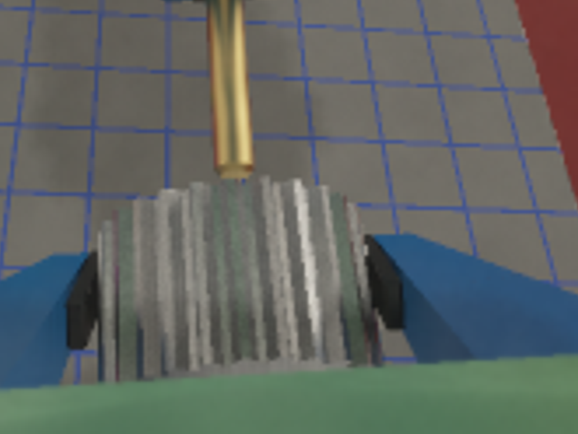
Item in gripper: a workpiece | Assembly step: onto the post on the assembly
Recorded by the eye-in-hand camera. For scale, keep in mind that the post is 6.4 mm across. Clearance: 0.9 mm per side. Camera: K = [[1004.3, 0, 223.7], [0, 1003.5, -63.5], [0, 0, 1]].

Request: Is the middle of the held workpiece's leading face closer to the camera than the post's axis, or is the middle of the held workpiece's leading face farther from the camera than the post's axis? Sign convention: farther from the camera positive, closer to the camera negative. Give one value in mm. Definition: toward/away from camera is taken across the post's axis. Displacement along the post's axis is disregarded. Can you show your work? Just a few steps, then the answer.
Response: Leading end at (229, 230), post at (234, 175)
Gap along the axis ≈ 11.7 mm
Pushed straight on, it lands at (224, 150)
Its miss has a component of 25.2 px closer to the camera
Scale that way ≈ 2.39 px/mm
Offset = 25.2 / 2.39 = 10.5 mm
Answer: -10.5
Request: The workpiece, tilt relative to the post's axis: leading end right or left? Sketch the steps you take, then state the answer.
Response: Leading end at (229, 230)
10 mm back along its center line: (235, 303)
If it were straight, that would be at (233, 304)
The difference has a component of 2.0 px right
At about 7.45 px/mm, that's 2.0 / 7.45 = 0.3 mm
Its tail end leans asin(0.3 / 10) = 2° that way, so its leading end points left
Answer: Left
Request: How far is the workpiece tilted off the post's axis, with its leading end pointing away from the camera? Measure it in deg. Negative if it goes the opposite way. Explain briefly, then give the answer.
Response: If it were straight, the workpiece would be seen about 73° from end-on
It's seen about 70° from end-on
Its tail end leans 73 - 70 = 3° closer to the camera, so its leading end points farther from the camera
Answer: 3
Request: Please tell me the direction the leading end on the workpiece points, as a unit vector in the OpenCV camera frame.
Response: [-0.08, -0.80, 0.59]
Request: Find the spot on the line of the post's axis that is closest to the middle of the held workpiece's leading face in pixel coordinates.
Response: (239, 251)
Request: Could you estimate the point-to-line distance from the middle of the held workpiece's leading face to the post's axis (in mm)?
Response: 10.6 mm
